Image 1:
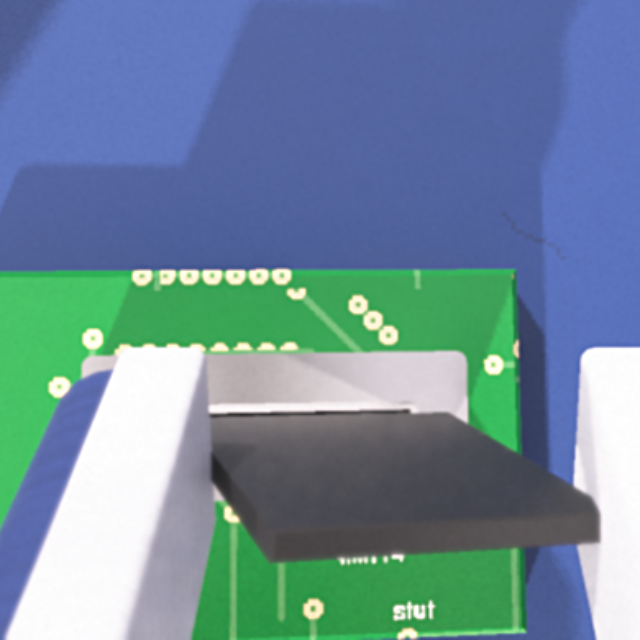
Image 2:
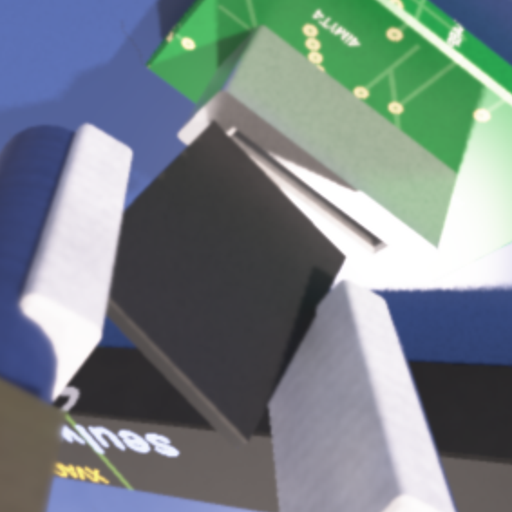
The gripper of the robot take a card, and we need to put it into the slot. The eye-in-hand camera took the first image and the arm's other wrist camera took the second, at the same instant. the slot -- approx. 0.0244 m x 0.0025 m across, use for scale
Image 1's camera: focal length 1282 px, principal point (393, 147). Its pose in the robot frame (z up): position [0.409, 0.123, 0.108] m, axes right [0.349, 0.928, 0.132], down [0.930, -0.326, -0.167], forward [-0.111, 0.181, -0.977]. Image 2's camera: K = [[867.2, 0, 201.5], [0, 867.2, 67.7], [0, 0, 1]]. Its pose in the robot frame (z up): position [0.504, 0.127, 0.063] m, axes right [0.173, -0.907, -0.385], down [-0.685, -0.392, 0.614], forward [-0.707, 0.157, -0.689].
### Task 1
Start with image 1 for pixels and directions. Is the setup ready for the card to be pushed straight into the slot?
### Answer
Not yet. Tilt the card's rear end 11.3° left and 10.2° toward the top of the picture, pivoting on its leading end. Shift the card 4 mm left. Then push it straight in.
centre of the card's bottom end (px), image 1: (320, 426)
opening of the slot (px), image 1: (277, 425)
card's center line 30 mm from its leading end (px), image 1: (441, 527)
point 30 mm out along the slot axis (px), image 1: (297, 446)
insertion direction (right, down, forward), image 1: [-0.13, 0.17, 0.98]
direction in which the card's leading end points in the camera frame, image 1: [-0.32, -0.02, 0.95]
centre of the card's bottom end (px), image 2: (276, 191)
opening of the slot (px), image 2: (304, 193)
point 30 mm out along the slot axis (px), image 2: (218, 396)
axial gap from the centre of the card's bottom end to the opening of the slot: 3 mm
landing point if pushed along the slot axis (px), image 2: (282, 176)
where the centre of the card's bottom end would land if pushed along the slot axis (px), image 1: (317, 424)
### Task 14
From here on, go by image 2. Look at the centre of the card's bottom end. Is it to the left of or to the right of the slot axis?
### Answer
left
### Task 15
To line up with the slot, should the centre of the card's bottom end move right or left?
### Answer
right
